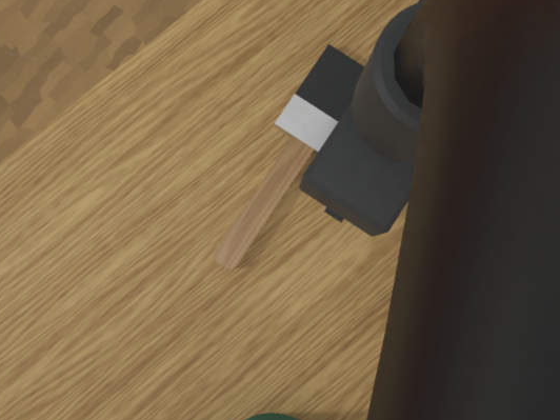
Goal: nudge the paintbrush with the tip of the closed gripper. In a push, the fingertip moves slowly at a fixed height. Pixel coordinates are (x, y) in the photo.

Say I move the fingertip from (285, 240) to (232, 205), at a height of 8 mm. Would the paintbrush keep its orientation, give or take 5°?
No
